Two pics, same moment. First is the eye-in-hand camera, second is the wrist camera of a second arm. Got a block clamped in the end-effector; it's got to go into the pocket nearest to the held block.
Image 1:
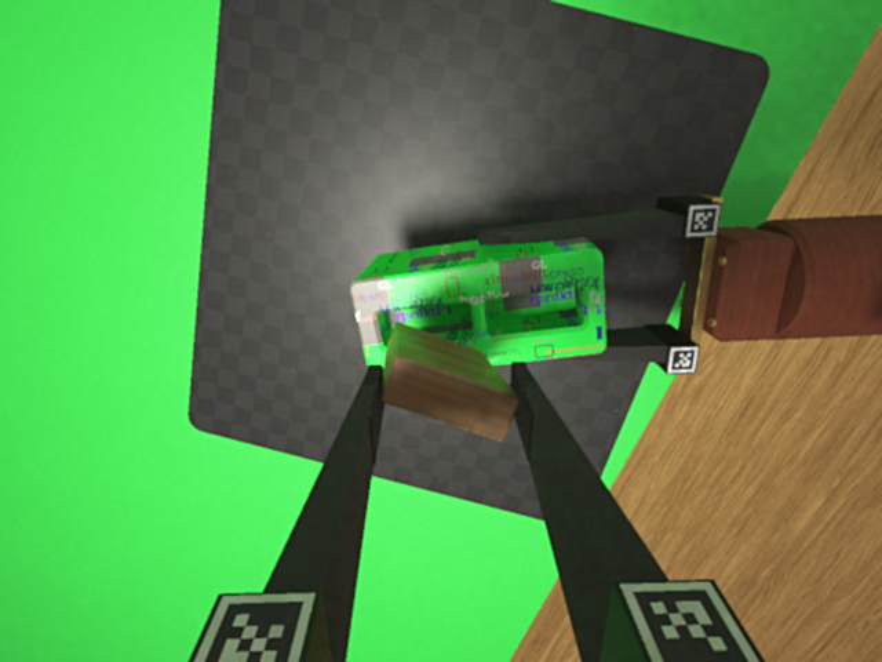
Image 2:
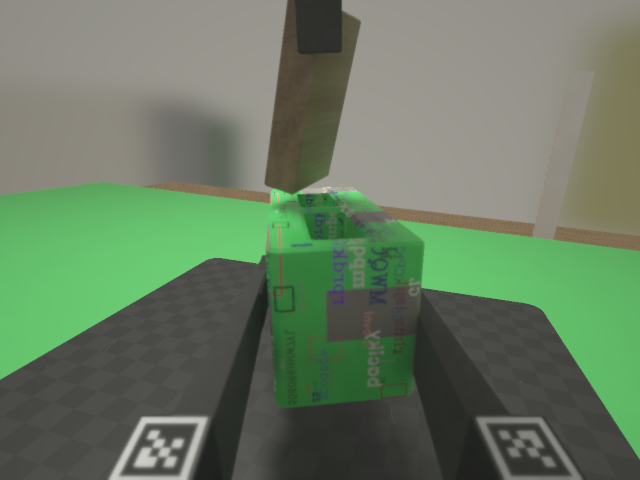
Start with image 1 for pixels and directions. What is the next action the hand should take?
Tilt the block's tail end 7° left and 15° away from the camera, pivoting on its tip. Twist it 30° counterclockwise, as seen from its tail end. Shift the block 7.5 mm left and 7.5 mm towards the camera. Then guide it straight in.

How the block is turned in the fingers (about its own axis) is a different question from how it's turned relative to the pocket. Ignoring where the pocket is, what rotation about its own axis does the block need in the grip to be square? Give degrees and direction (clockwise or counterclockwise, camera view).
22° counterclockwise

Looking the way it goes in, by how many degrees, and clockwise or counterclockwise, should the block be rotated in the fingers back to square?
It should be rotated 22° counterclockwise back to square.

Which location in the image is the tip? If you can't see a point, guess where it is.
(433, 351)

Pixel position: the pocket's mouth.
(425, 327)

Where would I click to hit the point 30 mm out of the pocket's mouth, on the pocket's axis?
(417, 350)

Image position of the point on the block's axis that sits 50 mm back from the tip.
(443, 377)

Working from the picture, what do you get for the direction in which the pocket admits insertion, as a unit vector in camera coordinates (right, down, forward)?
[0.09, -0.37, 0.93]

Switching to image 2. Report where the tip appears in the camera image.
(298, 180)

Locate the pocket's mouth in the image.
(316, 197)

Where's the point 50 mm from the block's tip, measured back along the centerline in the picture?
(315, 81)

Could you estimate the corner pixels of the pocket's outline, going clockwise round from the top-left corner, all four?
(296, 190), (328, 189), (341, 205), (301, 206)

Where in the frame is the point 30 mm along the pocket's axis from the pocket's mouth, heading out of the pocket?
(315, 142)

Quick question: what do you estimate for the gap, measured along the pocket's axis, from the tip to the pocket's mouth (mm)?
10.2 mm

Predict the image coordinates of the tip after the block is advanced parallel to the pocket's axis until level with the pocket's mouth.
(299, 199)

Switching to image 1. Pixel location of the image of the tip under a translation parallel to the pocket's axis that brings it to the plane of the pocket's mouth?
(435, 343)
